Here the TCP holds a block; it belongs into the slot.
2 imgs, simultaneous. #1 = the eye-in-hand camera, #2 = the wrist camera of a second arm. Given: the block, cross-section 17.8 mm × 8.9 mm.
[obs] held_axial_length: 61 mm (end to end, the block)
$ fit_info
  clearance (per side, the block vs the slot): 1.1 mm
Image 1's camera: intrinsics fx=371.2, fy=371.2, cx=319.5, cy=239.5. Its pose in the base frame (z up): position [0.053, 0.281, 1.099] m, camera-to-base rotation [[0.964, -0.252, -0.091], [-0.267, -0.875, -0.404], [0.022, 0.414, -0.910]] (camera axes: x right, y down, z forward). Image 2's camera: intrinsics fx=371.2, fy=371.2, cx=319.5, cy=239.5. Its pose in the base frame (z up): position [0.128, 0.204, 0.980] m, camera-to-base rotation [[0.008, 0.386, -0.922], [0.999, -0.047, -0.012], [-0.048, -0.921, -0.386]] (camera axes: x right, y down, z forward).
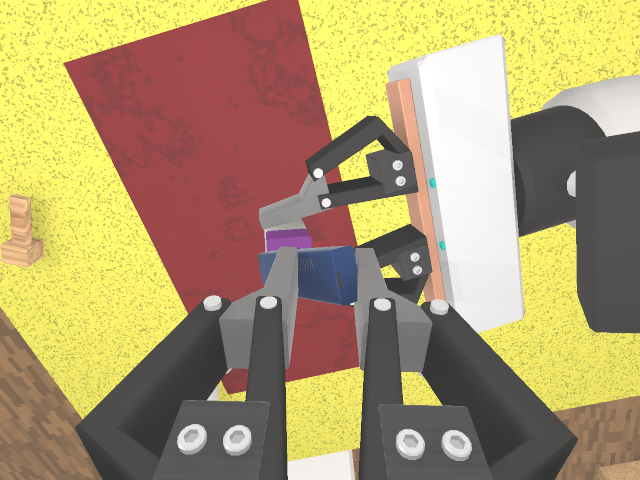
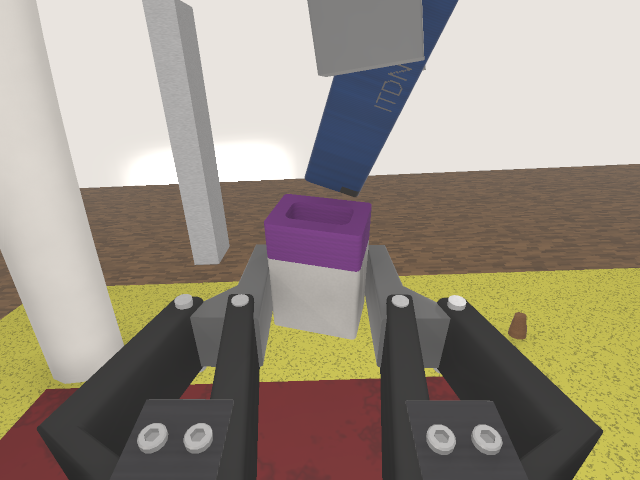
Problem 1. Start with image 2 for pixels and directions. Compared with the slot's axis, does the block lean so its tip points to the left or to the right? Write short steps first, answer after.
Tip at (333, 179)
30 mm back along its center line: (363, 103)
If it were straight, that would be at (334, 77)
The difference has a component of 26.9 px to the right
At about 3.84 px/mm, that's 26.9 / 3.84 = 7.0 mm
Its tail end leans asin(7.0 / 30) = 13° that way, so its tip points to the left
=> Left
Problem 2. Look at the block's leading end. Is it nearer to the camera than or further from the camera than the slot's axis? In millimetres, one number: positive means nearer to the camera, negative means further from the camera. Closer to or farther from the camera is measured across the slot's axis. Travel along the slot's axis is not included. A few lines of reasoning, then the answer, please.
Image 2: tip at (333, 179), slot at (319, 212)
Image 1: tip at (269, 271), slot at (290, 267)
Let g be the gap along the axis, d the offset away from image 2's camera, and s the offset to the right in image 2
s ≈ 4.2 mm
In image 2 it looks 10.4 mm out along the axis: 0.88 g + 0.48 d - 0.01 s = 10.4
In image 1 it looks -9.6 mm across the axis (right is positive): -1.0 d - 0.03 s = -9.6
Solving: g = 6.7 mm, d = 9.5 mm
=> -9.5
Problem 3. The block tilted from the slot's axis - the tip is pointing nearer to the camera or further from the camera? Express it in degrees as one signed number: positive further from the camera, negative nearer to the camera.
26
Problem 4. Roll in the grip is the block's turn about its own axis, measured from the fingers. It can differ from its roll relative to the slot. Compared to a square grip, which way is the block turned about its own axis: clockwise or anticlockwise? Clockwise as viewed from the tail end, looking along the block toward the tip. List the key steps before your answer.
Across its tip, its midline runs from (307, 171) to (358, 188)
Square in the fingers, that would run from (310, 166) to (356, 192)
So it's rolled about 14° anticlockwise
=> Anticlockwise
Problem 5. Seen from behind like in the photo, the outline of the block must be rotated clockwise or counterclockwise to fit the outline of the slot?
clockwise
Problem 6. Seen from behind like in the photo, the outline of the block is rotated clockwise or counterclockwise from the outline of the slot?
counterclockwise
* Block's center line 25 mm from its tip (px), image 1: (294, 272)
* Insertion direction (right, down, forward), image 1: [-0.18, -0.33, 0.93]
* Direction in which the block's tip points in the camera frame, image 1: [-0.51, 0.05, 0.86]
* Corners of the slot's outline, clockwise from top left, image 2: (294, 201), (355, 208), (348, 225), (282, 217)
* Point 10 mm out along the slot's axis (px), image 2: (319, 182)
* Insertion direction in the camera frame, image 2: [0.01, 0.84, 0.54]
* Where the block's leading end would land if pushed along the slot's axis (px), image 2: (333, 198)
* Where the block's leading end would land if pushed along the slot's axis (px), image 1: (268, 265)
